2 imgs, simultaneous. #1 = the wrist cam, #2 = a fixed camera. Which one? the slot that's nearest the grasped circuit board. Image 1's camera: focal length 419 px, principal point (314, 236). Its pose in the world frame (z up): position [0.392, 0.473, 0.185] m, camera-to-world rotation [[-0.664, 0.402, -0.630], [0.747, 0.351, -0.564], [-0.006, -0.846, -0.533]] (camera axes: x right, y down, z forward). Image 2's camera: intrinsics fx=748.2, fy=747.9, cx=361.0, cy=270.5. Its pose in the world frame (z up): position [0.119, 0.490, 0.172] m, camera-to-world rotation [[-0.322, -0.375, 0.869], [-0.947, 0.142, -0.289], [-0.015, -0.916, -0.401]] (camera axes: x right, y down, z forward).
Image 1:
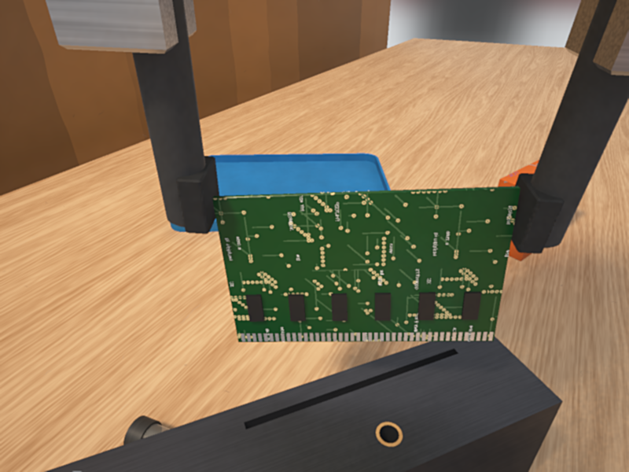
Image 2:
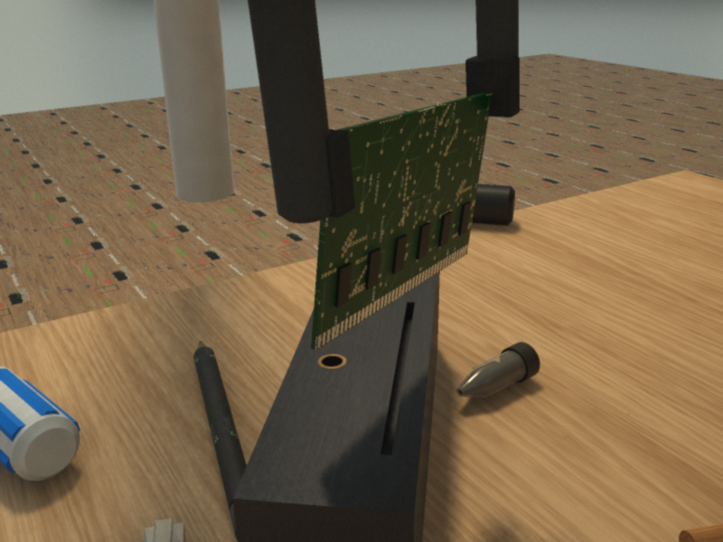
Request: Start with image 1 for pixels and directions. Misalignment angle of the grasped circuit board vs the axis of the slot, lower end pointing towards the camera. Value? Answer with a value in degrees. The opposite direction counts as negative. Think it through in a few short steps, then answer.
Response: If it were straight, the grasped circuit board would be seen about 44° from end-on
It's seen about 49° from end-on
Its tail end leans 49 - 44 = 5° away from the camera, so its lower end points towards the camera
Answer: 5

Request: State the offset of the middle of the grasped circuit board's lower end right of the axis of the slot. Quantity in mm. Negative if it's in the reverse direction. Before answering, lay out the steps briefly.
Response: Lower end at (362, 340), slot at (359, 385)
Gap along the axis ≈ 23.8 mm
Pushed straight in, it lands at (359, 385)
Its miss has a component of 0.6 px left
Scale that way ≈ 2.69 px/mm
Offset = 0.6 / 2.69 = 0.2 mm
Answer: -0.2

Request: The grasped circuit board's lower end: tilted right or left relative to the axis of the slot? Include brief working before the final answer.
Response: Lower end at (362, 340)
50 mm back along its center line: (361, 207)
If it were straight, that would be at (372, 213)
The difference has a component of 11.6 px left
At about 3.52 px/mm, that's 11.6 / 3.52 = 3.3 mm
Its tail end leans asin(3.3 / 50) = 4° that way, so its lower end points right
Answer: right

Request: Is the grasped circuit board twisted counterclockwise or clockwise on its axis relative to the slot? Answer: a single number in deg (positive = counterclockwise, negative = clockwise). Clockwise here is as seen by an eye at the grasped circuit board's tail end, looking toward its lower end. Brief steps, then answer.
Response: Across its lower end, its midline runs from (244, 340) to (486, 339)
Matched to the slot, that would run from (245, 379) to (461, 307)
So it's rolled about 25° clockwise
Answer: -25

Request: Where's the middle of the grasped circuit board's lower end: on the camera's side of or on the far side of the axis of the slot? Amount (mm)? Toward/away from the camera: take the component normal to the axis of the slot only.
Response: camera's side, 0.3 mm

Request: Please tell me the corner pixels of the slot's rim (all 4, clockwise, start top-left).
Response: (246, 421), (452, 349), (456, 354), (248, 428)

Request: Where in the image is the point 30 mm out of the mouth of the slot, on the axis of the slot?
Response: (364, 326)

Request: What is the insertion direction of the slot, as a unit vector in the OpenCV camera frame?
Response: [0.01, 0.85, 0.53]

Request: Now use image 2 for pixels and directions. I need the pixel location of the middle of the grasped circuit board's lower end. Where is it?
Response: (400, 294)

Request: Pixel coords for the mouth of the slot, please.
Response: (400, 365)

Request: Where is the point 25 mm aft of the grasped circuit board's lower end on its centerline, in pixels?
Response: (410, 214)

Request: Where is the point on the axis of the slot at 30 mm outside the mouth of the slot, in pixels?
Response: (401, 275)

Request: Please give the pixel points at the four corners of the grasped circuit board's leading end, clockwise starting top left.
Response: (315, 345), (459, 255), (464, 256), (320, 347)

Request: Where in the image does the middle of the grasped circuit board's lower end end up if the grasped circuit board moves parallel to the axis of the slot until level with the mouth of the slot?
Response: (400, 364)

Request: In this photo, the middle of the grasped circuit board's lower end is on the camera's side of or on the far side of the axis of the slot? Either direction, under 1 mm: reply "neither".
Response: neither
